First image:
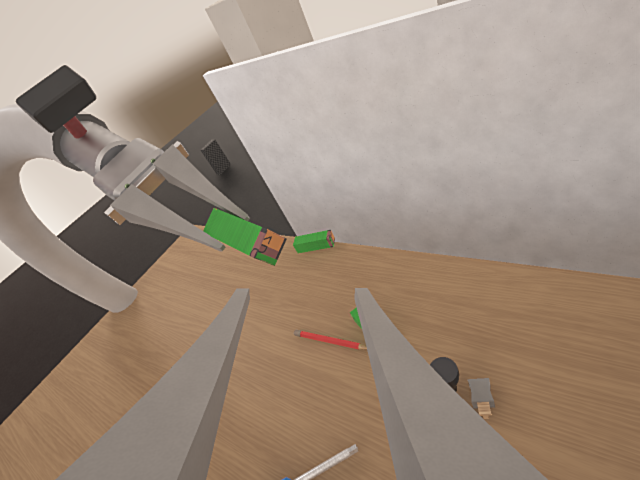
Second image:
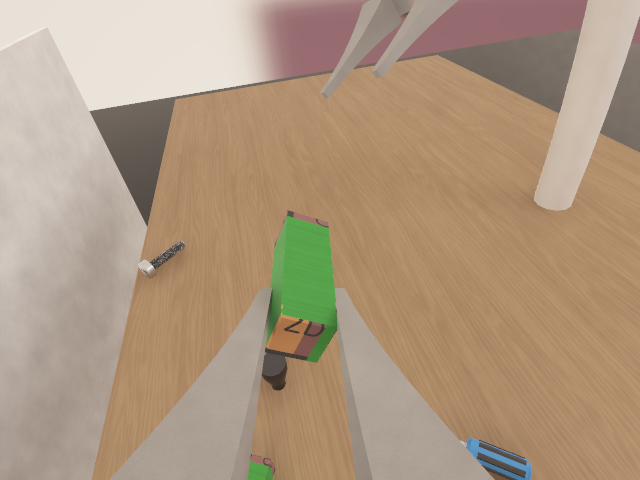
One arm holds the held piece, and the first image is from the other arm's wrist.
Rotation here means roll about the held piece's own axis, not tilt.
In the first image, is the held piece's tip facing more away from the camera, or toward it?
Toward
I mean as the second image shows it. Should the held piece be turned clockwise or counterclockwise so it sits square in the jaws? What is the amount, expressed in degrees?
Counterclockwise, 19°
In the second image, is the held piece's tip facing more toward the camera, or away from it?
Away
